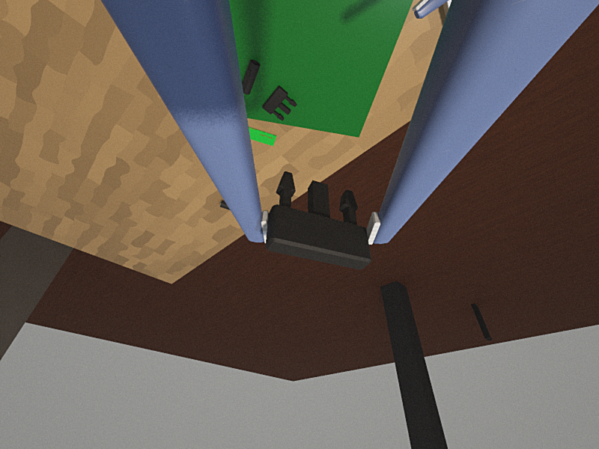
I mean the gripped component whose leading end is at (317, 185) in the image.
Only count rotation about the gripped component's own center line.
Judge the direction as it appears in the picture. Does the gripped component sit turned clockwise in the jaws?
Yes
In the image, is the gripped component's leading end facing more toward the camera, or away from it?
Away
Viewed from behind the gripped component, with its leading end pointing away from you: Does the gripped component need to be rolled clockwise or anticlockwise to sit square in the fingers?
Anticlockwise
